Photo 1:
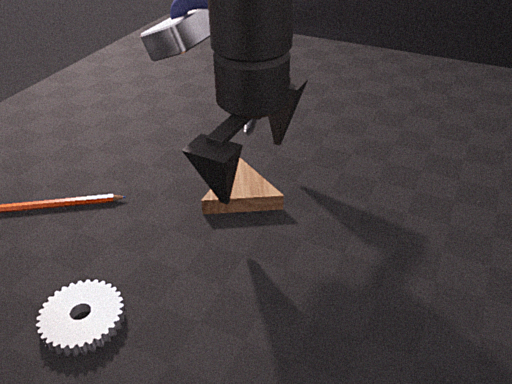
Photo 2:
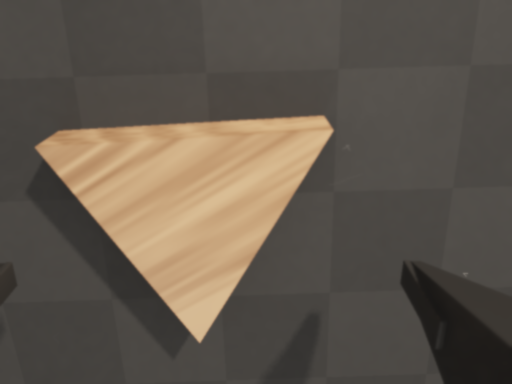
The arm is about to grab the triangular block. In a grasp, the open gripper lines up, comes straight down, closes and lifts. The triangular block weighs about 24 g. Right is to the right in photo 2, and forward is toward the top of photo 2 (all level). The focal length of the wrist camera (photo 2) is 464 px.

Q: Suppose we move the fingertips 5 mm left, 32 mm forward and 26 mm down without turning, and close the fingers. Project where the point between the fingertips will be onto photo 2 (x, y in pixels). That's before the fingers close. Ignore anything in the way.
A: (193, 126)

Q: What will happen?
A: It's held firmly, and lifts cleanly.
